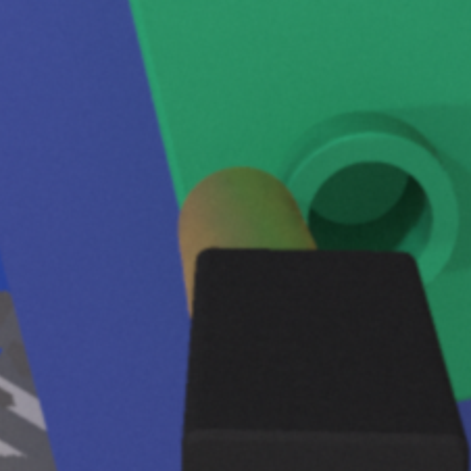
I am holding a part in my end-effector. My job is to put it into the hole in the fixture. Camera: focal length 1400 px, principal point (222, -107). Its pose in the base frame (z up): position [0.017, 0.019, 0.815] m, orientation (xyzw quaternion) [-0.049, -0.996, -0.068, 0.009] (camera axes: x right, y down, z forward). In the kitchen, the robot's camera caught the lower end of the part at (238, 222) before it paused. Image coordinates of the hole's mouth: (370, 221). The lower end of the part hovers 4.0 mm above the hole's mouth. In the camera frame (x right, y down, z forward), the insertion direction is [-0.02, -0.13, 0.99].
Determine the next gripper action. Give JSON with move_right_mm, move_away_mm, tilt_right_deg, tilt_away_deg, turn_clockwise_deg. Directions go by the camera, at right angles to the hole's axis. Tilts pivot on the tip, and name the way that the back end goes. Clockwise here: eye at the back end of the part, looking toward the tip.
{"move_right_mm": 18.0, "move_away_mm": 5.6, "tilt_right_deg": -4, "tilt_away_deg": 3, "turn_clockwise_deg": 0}

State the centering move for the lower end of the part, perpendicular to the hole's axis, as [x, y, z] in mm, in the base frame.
[-18.5, 3.4, 0.0]

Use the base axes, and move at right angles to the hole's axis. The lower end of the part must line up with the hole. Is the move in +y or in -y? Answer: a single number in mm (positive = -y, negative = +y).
-3

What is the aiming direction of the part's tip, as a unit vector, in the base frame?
[0.06, 0.06, -1.00]

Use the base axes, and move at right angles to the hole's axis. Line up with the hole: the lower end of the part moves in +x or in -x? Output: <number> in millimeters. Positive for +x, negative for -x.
-19

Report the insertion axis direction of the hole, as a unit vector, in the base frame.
[0.00, 0.00, -1.00]
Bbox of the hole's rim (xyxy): [307, 161, 432, 281]
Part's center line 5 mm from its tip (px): (241, 234)
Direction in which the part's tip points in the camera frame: [-0.08, -0.07, 0.99]
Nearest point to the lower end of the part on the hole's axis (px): (374, 232)
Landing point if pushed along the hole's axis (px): (237, 212)
